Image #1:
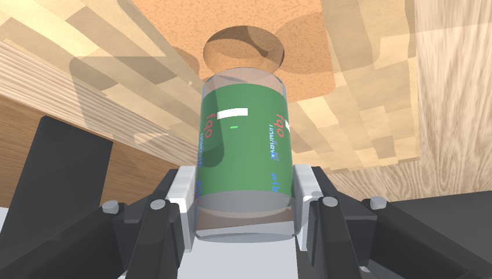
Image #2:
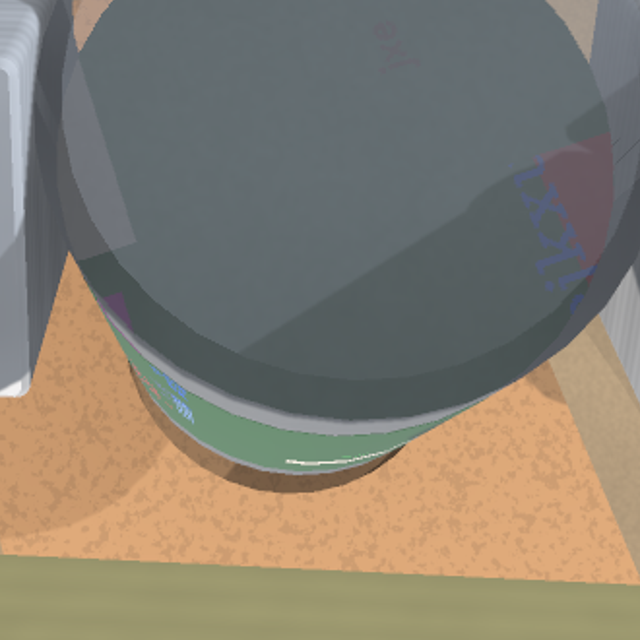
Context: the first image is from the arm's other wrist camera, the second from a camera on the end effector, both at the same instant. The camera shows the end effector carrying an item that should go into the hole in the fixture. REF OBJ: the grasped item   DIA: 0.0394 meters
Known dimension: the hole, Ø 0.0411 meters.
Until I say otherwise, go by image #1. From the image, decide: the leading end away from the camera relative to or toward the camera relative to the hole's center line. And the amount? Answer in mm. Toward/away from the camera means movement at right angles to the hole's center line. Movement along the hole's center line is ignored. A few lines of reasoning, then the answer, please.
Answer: Leading end at (244, 91), hole at (243, 57)
Gap along the axis ≈ 20.5 mm
Pushed straight in, it lands at (243, 57)
Its miss has a component of 0.3 px away from the camera
Scale that way ≈ 1.35 px/mm
Offset = 0.3 / 1.35 = 0.2 mm
Final answer: Away, 0.2 mm

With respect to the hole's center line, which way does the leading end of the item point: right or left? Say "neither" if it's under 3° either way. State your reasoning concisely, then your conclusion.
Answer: Leading end at (244, 91)
50 mm back along its center line: (245, 196)
If it were straight, that would be at (244, 196)
The difference has a component of 0.4 px right
At about 2.51 px/mm, that's 0.4 / 2.51 = 0.2 mm
Its back end leans asin(0.2 / 50) = 0° that way
Final answer: neither

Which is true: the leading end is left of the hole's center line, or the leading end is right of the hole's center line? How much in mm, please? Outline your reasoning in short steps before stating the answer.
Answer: Leading end at (244, 91), hole at (243, 57)
Gap along the axis ≈ 20.5 mm
Pushed straight in, it lands at (243, 57)
Its miss has a component of 0.0 px right
Scale that way ≈ 1.97 px/mm
Offset = 0.0 / 1.97 = 0.0 mm
Final answer: 0.0 mm
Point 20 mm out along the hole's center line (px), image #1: (243, 90)
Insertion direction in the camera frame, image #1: [-0.01, -0.90, 0.43]
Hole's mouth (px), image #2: (287, 320)
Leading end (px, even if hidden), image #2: (295, 288)
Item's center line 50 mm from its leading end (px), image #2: (330, 159)
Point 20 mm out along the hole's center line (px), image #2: (295, 291)
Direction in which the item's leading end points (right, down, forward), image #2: [0.02, 0.35, 0.93]
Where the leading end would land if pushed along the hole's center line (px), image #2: (287, 319)

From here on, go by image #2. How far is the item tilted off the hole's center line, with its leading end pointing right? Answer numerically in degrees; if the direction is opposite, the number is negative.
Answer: 0

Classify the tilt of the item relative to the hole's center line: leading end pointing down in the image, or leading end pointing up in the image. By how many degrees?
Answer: 0°
